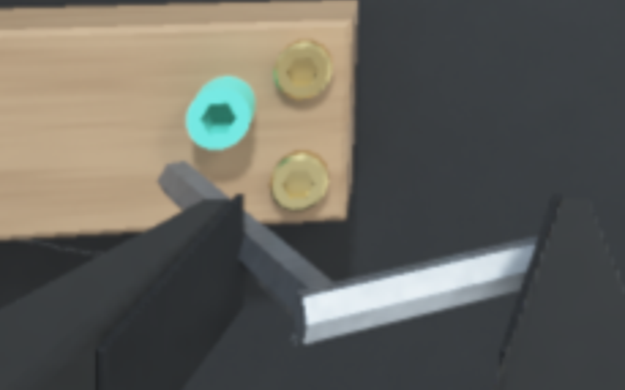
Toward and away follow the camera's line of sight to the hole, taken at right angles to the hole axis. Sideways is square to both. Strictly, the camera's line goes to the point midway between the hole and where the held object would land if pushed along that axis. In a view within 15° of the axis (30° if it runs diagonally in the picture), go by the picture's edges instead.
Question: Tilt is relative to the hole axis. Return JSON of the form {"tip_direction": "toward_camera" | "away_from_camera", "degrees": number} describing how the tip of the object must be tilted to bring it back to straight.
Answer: {"tip_direction": "toward_camera", "degrees": 15}

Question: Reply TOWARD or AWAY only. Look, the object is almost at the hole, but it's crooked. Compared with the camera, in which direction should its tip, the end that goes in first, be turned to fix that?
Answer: TOWARD

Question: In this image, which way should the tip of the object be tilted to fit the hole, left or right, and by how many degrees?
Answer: Right, 17 degrees

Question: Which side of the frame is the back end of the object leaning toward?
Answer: Right

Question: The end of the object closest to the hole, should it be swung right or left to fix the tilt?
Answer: It should be swung right.

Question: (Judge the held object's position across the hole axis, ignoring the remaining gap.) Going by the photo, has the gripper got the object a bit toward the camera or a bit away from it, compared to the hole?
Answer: A bit toward the camera, 2.0 mm.

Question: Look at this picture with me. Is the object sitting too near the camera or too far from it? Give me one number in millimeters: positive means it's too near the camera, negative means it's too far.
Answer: +2.0 mm

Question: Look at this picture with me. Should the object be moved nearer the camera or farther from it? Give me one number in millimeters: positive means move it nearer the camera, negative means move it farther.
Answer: -2.0 mm
